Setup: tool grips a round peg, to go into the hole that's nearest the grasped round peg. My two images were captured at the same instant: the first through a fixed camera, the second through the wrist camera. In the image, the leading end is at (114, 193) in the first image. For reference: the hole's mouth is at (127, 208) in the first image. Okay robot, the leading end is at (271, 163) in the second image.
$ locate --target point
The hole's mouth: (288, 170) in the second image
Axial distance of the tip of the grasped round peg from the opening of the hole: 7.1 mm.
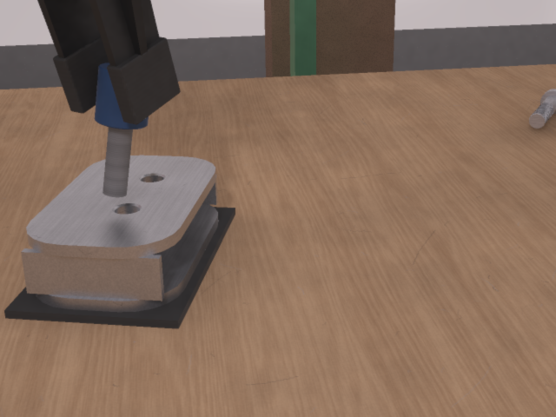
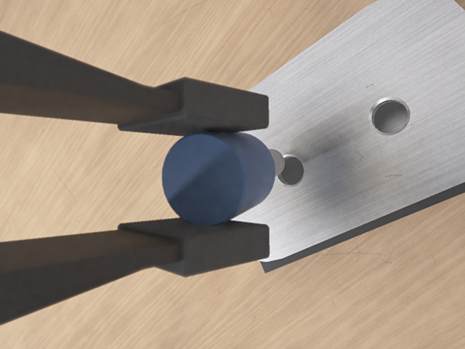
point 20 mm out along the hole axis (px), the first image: (122, 160)
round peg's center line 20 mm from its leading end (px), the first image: (119, 144)
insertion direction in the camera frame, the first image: [0.02, 0.93, 0.38]
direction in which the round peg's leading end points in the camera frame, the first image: [-0.15, 0.93, 0.32]
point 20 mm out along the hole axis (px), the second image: (262, 169)
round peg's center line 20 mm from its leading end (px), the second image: (250, 168)
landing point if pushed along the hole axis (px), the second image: (279, 163)
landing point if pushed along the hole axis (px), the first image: (116, 210)

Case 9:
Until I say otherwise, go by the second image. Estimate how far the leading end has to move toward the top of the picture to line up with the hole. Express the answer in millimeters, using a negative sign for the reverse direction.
-2.3

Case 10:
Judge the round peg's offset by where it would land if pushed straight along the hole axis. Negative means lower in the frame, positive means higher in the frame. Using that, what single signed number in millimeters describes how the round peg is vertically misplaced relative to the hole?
+2.3 mm

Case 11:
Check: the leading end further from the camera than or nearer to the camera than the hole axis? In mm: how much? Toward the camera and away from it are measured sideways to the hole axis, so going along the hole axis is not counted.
further, 3.5 mm

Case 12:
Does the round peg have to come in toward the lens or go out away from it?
in

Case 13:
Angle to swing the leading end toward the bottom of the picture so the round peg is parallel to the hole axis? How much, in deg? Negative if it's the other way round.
+5.5

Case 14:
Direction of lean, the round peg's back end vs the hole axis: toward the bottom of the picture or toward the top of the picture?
down

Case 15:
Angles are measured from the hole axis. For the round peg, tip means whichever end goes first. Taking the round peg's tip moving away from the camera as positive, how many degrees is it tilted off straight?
8.5°

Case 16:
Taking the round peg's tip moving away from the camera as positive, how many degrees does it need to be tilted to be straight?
-8.5°
